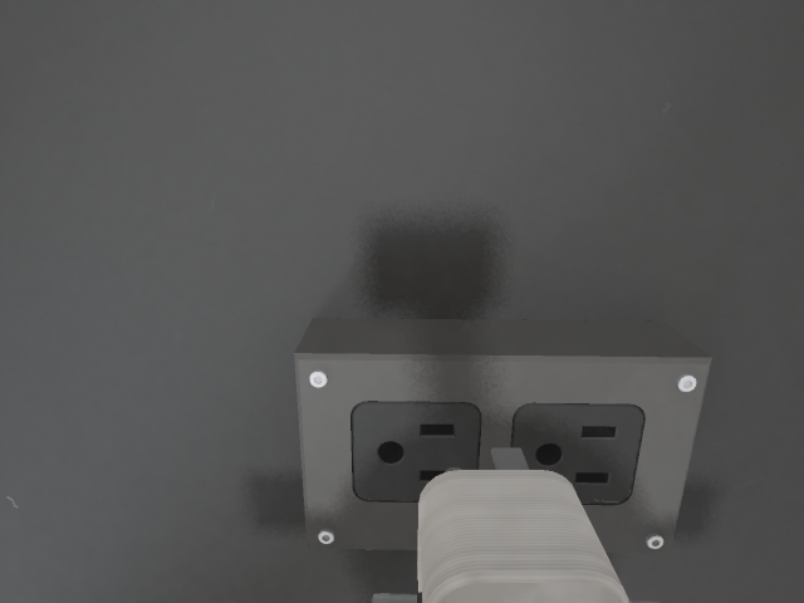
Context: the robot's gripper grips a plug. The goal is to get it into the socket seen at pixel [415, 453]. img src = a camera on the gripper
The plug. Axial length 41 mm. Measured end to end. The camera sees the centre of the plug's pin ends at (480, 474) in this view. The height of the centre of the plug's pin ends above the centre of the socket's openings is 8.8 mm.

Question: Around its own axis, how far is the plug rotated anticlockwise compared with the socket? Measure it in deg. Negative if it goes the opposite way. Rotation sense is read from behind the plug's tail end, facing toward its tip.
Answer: 0
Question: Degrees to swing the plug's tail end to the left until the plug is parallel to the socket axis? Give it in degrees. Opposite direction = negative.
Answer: 1
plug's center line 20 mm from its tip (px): (497, 544)
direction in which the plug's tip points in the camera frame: [-0.01, -0.31, 0.95]
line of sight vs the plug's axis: 38°
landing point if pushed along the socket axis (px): (475, 451)
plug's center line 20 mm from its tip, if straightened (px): (494, 544)
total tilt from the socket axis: 1°
